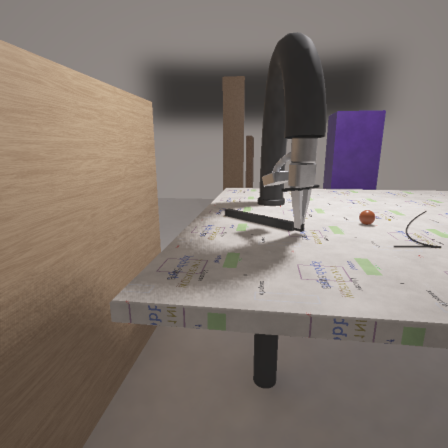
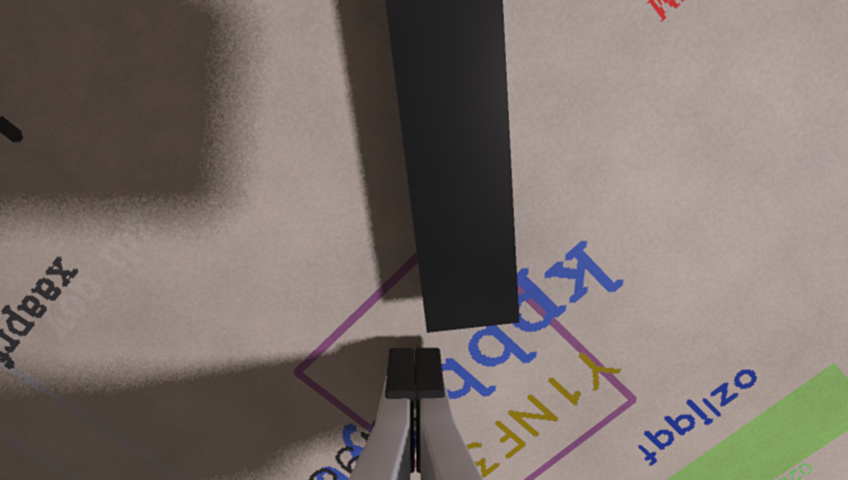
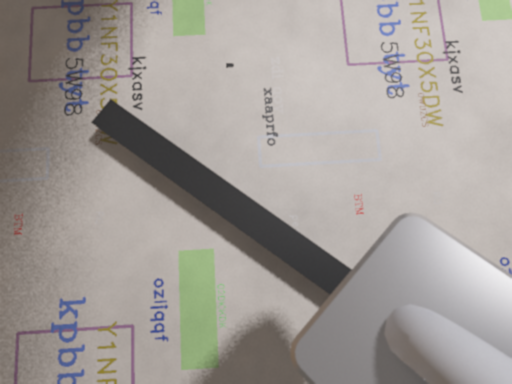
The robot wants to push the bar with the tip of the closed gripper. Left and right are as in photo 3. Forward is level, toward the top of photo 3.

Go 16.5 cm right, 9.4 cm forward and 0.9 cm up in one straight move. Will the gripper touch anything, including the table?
Yes.
